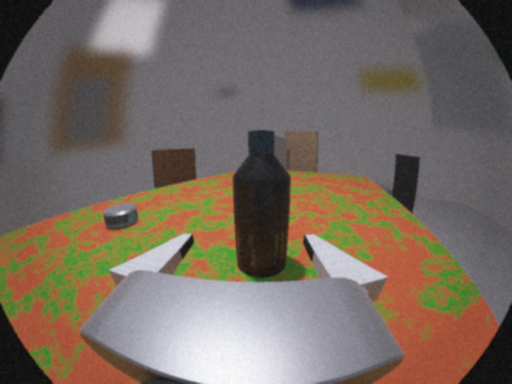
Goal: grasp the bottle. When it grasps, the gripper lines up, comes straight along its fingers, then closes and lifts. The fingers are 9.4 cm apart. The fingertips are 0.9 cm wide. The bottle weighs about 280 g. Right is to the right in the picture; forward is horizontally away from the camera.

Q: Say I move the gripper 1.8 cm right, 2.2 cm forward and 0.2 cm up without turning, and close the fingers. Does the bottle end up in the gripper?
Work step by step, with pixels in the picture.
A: Open fingertips: (218, 226) and (315, 225)
Their height above the table: 6.7 cm
Way in: clear.
Between the pads: nothing. They close 0.4 cm short of it.
Answer: No.

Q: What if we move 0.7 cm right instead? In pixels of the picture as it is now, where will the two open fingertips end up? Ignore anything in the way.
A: (200, 238) and (310, 238)

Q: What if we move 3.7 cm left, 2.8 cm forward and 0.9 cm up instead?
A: (169, 216) and (258, 218)

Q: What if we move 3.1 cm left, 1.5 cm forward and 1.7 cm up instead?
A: (168, 213) and (266, 215)

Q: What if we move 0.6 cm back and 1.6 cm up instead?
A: (189, 224) and (306, 224)

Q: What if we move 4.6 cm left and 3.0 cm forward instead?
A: (165, 223) and (250, 226)

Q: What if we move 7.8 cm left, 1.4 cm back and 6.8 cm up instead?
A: (106, 166) and (198, 157)

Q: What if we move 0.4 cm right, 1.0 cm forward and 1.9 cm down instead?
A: (204, 250) and (303, 251)

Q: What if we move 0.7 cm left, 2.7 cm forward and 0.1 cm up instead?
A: (196, 224) and (290, 225)
